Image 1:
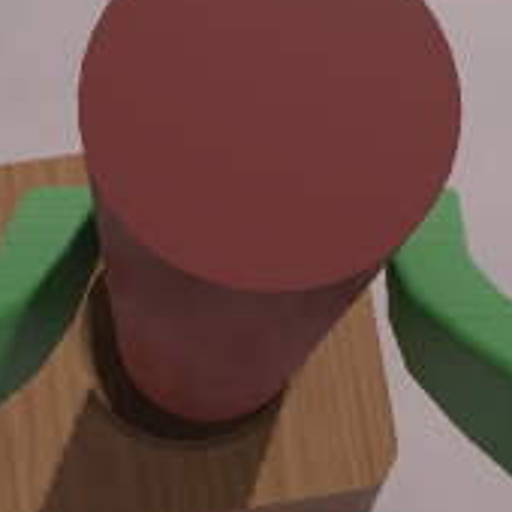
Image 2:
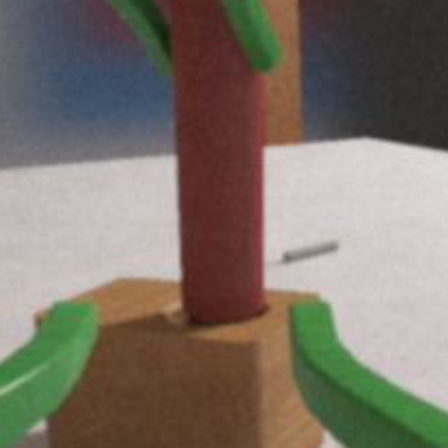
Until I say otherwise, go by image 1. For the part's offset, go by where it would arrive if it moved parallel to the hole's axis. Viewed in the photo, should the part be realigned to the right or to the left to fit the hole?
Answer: Left

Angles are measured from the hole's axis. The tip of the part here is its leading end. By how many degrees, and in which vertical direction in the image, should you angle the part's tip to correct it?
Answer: 4° down

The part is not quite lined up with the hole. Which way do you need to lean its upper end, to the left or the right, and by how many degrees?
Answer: To the left, 5°
